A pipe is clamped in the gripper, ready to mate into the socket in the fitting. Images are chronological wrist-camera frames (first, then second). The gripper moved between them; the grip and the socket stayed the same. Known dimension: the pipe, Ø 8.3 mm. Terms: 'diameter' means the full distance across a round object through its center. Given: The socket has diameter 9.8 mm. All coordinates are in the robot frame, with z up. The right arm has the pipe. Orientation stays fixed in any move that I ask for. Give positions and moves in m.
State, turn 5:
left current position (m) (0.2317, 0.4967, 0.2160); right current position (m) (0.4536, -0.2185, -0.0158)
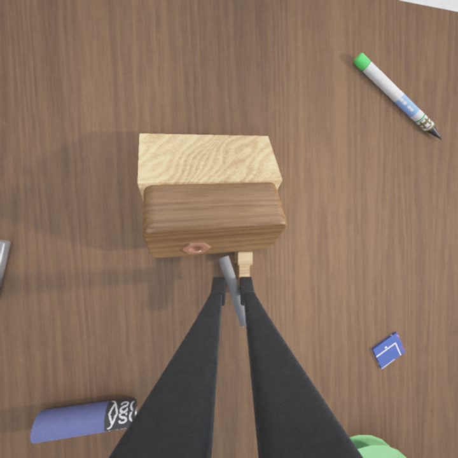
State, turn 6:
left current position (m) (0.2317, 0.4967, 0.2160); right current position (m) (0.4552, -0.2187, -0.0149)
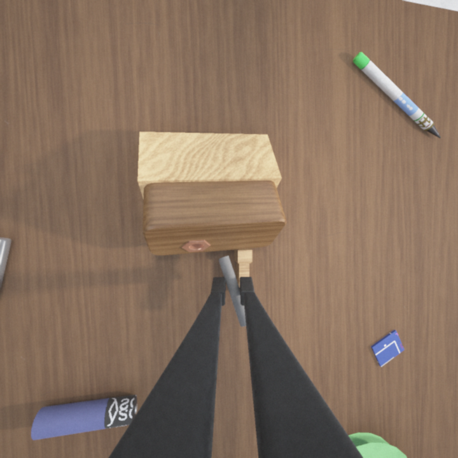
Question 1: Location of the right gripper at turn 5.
(0.4536, -0.2185, -0.0158)
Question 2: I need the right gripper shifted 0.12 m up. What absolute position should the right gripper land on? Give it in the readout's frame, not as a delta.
(0.4552, -0.2187, 0.1051)
